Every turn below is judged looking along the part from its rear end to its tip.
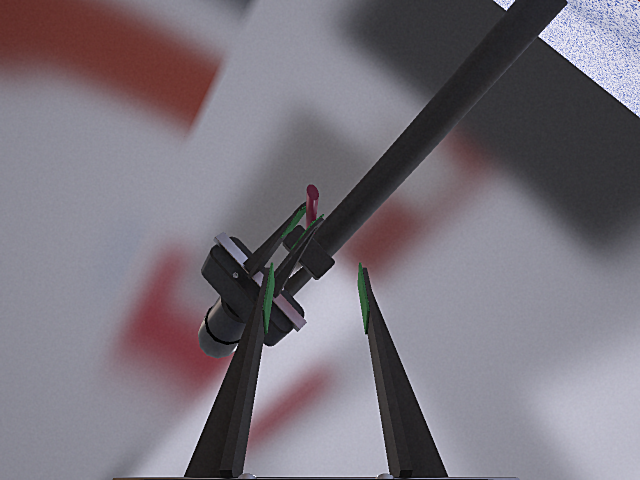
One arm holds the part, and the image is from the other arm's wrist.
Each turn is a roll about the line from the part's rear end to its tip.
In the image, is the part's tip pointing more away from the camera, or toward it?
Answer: Toward
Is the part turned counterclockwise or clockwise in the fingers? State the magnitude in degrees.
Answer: 22 deg counterclockwise
